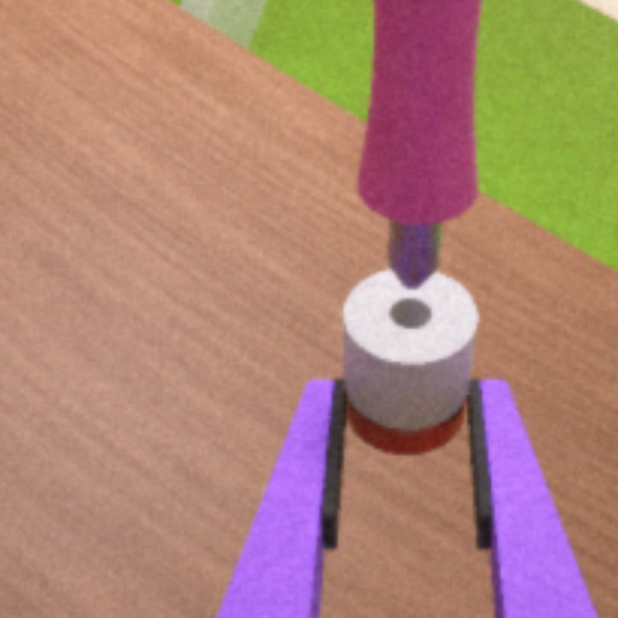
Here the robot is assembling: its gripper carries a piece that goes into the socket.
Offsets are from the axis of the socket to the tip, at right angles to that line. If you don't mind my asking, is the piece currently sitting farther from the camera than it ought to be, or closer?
closer

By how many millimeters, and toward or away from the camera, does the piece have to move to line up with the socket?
17 mm away from the camera.
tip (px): (412, 281)
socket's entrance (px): (410, 313)
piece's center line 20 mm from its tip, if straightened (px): (420, 140)
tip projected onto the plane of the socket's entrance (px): (405, 403)
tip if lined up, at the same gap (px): (417, 191)
